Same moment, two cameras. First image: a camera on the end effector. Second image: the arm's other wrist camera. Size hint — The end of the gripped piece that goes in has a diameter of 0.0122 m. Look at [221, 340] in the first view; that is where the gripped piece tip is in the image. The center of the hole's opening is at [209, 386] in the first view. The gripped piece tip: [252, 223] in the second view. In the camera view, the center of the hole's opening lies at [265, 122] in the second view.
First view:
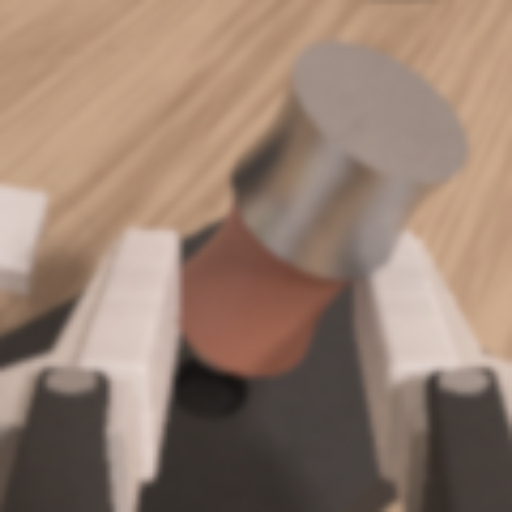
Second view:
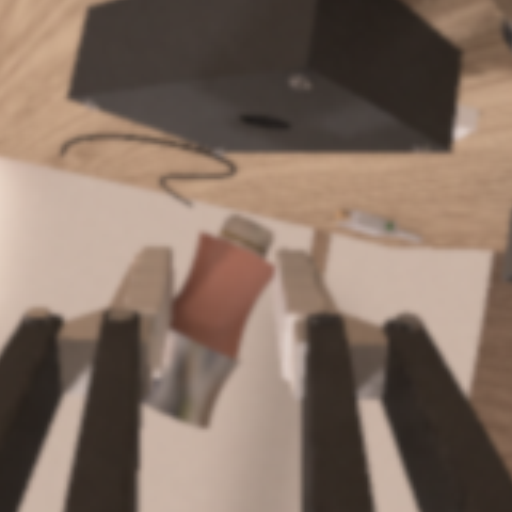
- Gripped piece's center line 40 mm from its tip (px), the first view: [355, 148]
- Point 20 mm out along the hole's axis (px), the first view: [224, 313]
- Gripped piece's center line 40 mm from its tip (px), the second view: [177, 380]
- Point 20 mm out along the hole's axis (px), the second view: [251, 200]
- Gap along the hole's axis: 26.8 mm
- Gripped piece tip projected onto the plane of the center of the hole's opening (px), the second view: [271, 112]
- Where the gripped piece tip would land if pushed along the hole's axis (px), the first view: [200, 439]
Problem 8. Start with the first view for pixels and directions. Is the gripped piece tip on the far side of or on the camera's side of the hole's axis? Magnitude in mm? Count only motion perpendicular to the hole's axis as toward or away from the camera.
Camera's side, 10.8 mm
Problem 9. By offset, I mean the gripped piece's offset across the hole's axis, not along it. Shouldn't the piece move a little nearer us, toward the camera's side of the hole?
No
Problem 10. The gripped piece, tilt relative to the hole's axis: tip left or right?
Left
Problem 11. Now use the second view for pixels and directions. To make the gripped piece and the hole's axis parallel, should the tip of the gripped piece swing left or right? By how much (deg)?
Left, 15.3°
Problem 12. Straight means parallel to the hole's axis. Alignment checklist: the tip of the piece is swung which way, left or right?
right
